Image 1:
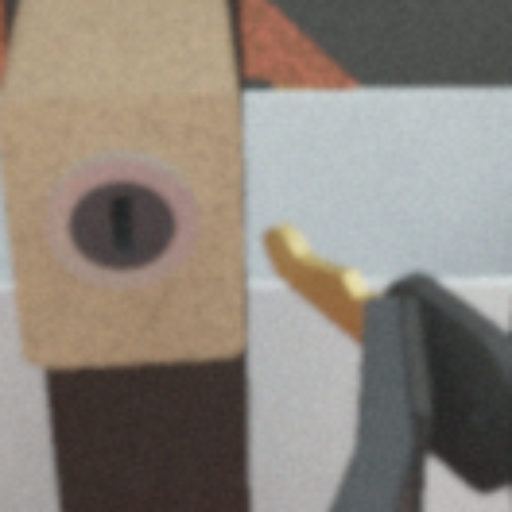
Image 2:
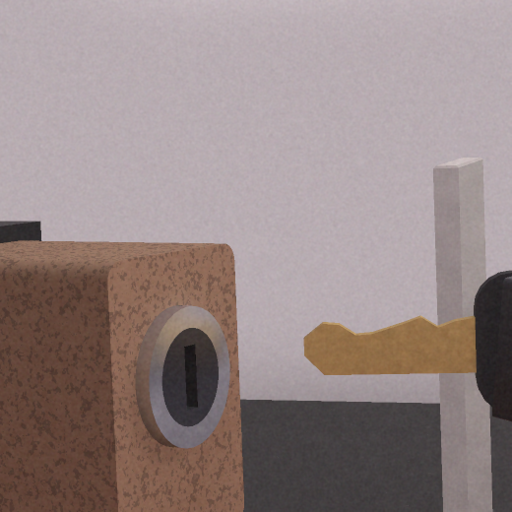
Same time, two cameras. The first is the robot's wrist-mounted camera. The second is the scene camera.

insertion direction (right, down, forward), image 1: [-0.09, -0.47, 0.88]
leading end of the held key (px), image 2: [304, 346]
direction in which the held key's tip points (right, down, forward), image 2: [-0.98, 0.03, 0.19]
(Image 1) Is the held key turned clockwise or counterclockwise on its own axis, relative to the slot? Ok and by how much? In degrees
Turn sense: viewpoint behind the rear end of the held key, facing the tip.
1.0 deg counterclockwise
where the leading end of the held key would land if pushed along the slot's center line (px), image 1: [264, 205]
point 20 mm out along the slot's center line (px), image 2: [307, 386]
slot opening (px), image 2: [190, 377]
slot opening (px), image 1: [122, 226]
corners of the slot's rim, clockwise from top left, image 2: [184, 346], [194, 344], [197, 407], [186, 410]
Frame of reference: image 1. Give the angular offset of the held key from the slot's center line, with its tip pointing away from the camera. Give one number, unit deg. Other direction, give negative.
-0.7
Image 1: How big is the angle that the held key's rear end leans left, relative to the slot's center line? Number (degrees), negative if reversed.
-28.9
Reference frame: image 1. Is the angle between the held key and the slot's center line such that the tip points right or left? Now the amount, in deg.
28.9 deg left
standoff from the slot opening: 8.0 mm
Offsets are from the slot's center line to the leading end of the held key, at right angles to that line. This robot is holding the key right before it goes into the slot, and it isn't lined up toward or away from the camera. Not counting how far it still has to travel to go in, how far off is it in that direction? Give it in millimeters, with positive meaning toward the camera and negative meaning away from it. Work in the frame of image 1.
+1.9 mm
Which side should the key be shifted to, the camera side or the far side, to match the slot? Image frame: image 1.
The far side, 1.9 mm.
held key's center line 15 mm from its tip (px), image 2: [402, 344]
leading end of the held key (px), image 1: [269, 236]
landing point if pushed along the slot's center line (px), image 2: [260, 343]
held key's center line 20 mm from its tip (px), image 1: [359, 309]
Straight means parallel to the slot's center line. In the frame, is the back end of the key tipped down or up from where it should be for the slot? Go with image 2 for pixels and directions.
up
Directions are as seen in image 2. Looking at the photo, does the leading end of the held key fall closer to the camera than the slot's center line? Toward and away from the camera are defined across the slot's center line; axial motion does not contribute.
no
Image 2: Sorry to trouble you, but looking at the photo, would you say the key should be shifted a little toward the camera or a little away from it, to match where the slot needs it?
toward
